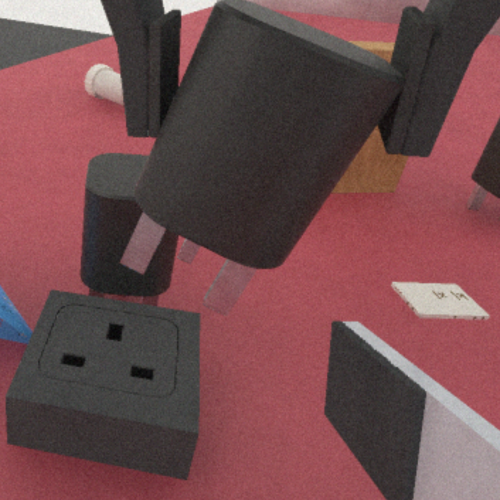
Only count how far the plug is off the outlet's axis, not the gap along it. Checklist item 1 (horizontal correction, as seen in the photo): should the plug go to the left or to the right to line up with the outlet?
Left
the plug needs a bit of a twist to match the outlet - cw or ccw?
ccw
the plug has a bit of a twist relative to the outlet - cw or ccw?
cw
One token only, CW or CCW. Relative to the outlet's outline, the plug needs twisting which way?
CCW
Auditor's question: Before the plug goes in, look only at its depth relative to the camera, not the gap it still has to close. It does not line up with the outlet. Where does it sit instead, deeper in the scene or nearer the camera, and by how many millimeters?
Nearer the camera, 15 mm
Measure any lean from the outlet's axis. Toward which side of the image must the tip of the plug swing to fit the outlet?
Right
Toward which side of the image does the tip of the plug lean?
Left
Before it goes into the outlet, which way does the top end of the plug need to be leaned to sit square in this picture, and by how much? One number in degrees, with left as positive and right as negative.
15.5°
